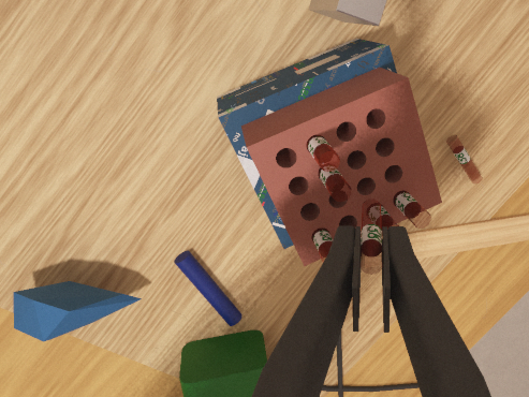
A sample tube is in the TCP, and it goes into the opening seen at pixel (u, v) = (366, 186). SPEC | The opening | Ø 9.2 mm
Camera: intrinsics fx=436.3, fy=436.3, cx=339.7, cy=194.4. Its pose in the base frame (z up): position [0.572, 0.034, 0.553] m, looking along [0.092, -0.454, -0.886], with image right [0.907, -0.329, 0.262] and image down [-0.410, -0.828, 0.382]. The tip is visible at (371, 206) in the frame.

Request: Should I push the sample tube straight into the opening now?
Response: No. Swing the sample tube's rear end 19° right and 6° up in the image, pivoting on its tip. Move the sample tube 0.8 mm right and 5.5 mm up in the image. Then guide it straight in.
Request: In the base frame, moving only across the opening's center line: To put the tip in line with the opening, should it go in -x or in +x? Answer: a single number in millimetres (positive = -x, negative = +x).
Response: -2.6
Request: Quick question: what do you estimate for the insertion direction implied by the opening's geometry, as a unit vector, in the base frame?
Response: [0.00, 0.00, -1.00]
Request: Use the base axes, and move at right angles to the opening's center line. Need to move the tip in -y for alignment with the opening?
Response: No
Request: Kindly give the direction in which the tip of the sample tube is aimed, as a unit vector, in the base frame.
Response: [0.34, 0.00, -0.94]
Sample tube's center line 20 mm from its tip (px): (371, 230)
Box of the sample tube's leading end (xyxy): [363, 198, 379, 213]
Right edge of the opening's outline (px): (375, 185)
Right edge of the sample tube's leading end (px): (379, 206)
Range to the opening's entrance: 20.8 cm
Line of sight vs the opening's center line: 29°
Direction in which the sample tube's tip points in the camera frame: [0.06, -0.50, 0.87]
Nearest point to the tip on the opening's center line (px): (373, 194)
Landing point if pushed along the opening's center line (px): (364, 197)
